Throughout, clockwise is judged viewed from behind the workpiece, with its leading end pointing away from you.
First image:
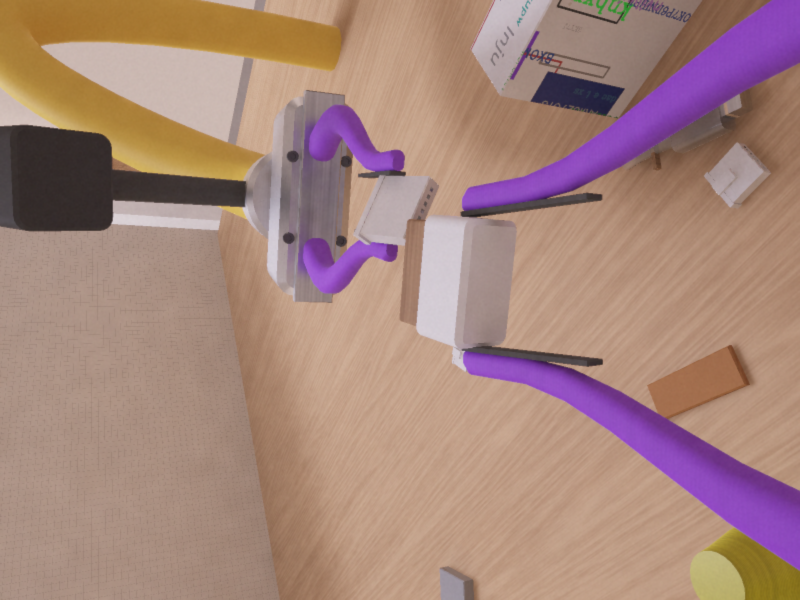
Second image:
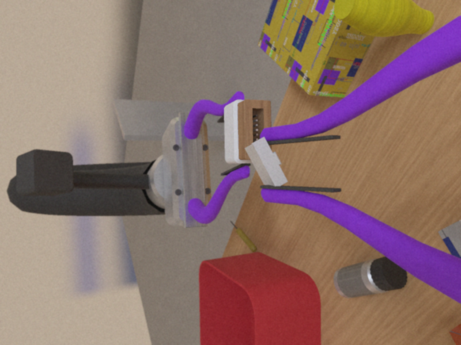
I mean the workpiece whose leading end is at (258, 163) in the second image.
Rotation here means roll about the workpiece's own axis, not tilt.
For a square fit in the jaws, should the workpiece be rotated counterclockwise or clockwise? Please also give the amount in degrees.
clockwise, 27.2°

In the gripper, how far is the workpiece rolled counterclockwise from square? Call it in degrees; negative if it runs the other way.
+27.2
